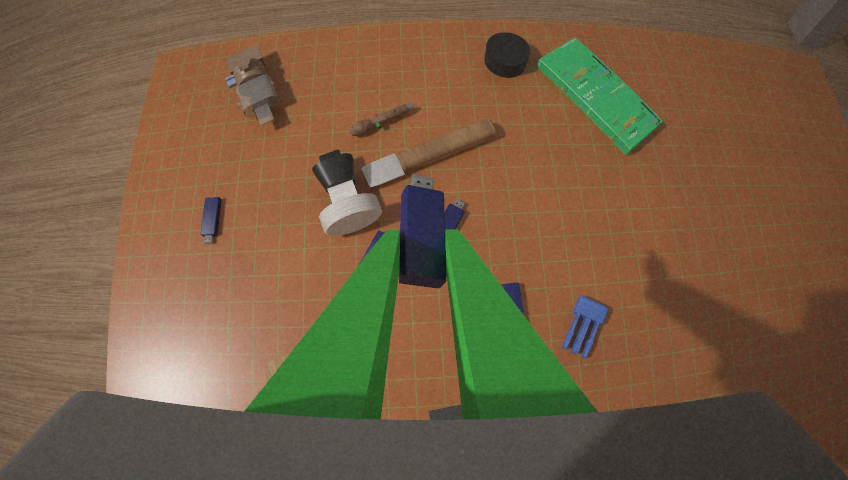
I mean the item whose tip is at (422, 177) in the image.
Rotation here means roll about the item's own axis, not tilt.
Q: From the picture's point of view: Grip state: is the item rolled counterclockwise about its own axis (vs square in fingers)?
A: no
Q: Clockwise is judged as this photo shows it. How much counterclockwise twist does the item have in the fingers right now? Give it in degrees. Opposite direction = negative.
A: -19
